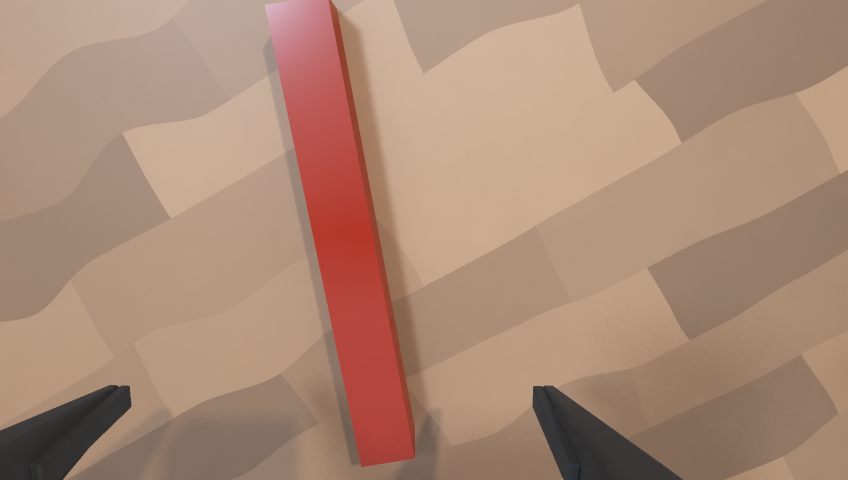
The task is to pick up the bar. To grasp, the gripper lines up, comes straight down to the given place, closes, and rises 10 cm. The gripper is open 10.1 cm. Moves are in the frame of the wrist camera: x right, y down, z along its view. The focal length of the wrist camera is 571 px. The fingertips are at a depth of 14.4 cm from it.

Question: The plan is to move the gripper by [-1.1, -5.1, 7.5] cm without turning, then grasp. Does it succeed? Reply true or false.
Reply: true

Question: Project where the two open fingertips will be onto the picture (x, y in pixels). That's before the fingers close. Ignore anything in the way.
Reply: [204, 210] and [468, 211]
